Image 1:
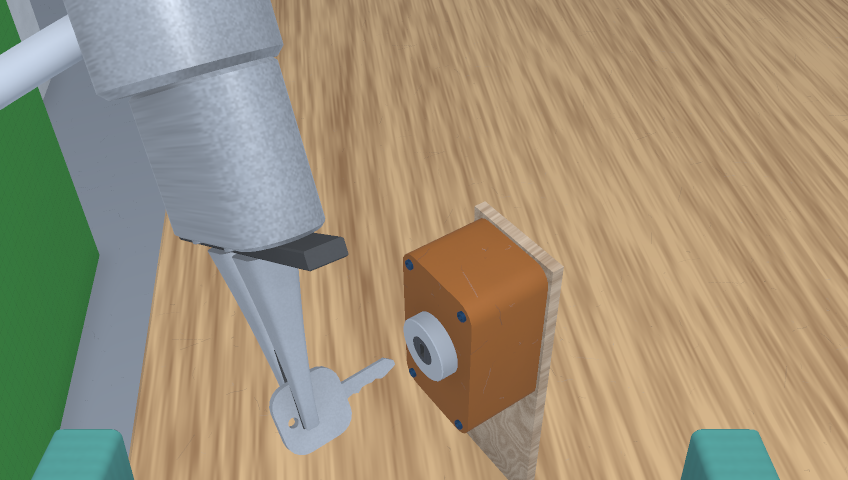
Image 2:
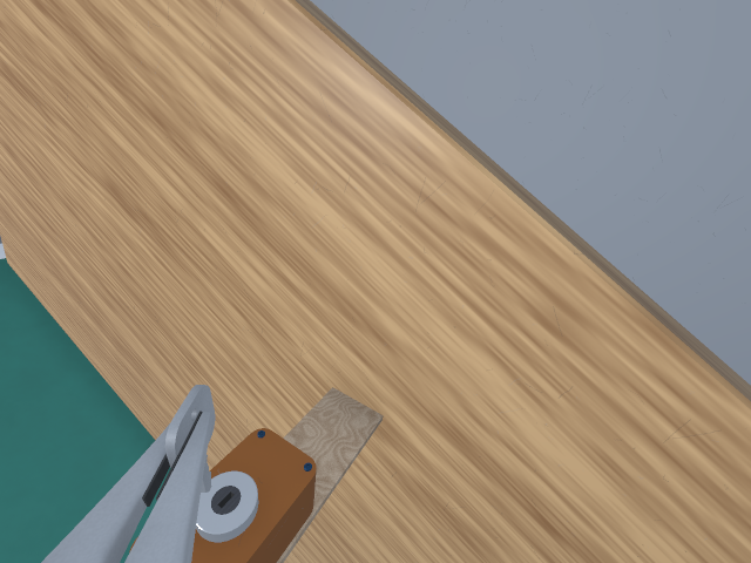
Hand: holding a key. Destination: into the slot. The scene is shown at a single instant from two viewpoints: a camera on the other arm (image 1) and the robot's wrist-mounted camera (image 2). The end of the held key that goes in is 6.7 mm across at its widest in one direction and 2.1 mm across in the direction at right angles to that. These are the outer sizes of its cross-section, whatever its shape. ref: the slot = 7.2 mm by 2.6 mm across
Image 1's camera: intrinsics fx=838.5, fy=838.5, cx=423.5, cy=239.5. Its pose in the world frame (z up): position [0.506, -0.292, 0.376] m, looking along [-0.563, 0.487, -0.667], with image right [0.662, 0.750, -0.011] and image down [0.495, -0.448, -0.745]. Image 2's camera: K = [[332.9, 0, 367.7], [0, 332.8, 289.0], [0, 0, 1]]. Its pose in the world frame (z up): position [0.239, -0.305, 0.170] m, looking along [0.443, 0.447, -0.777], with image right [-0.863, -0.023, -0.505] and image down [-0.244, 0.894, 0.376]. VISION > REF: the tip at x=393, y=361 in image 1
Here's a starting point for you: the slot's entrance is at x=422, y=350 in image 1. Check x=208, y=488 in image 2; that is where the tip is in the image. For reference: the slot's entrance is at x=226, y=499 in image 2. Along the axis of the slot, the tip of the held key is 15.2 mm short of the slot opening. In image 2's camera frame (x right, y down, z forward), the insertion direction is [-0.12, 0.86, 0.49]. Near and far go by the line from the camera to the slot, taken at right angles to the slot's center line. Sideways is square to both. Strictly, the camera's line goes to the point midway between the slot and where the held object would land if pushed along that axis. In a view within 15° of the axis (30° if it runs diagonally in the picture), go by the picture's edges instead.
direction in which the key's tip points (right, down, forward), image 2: [-0.08, 0.88, 0.47]
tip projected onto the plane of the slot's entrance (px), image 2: x=212, y=508
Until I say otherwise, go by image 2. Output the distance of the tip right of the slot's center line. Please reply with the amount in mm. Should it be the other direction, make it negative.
-6.1
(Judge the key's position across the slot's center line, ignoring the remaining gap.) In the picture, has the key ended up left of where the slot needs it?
Yes
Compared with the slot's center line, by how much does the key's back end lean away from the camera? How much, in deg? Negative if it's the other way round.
2
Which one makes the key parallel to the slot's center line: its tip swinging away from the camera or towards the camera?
away
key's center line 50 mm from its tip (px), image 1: x=280, y=428
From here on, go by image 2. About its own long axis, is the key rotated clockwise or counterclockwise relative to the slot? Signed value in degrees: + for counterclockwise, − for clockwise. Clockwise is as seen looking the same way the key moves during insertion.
31
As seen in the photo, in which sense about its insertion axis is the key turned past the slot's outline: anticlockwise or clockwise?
anticlockwise
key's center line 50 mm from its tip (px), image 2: x=187, y=405
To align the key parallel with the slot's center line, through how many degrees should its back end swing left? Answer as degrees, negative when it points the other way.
-1
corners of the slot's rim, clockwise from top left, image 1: x=420, y=342, x=424, y=346, x=424, y=358, x=420, y=354
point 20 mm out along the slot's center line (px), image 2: x=221, y=474
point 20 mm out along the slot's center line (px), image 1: x=380, y=373
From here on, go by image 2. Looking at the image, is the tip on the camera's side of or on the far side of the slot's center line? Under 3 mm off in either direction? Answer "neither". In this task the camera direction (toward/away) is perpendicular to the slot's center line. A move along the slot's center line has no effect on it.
neither
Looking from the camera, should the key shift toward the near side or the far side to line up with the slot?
Far side
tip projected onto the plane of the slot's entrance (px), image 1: x=425, y=344
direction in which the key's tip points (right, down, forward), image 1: [0.79, -0.42, 0.45]
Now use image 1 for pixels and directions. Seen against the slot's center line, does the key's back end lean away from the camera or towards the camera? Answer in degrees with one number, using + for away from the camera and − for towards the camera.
-1
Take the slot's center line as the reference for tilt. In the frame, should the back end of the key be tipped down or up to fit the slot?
up
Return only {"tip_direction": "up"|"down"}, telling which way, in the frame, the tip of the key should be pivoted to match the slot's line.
{"tip_direction": "down"}
